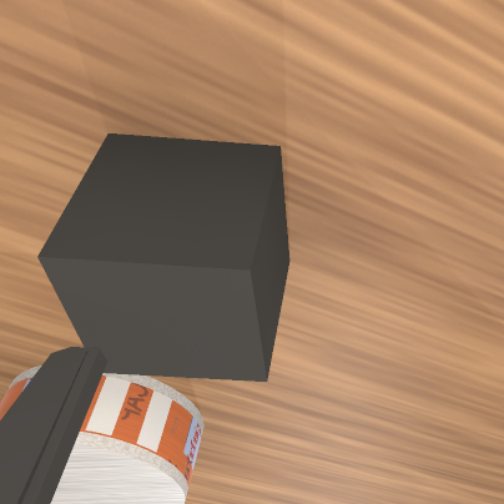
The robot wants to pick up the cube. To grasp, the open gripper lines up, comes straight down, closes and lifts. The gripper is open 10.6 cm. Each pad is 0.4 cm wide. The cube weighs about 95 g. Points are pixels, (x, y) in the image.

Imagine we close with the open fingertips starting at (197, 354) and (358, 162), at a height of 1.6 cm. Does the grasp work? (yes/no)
no
